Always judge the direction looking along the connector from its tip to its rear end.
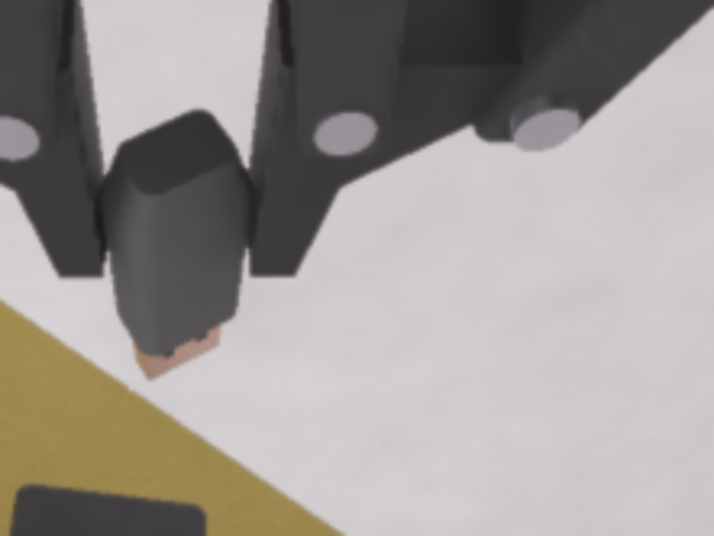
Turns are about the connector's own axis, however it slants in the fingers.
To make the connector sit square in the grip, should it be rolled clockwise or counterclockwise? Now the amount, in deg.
29 degrees counterclockwise
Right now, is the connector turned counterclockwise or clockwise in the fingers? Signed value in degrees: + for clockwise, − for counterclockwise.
29
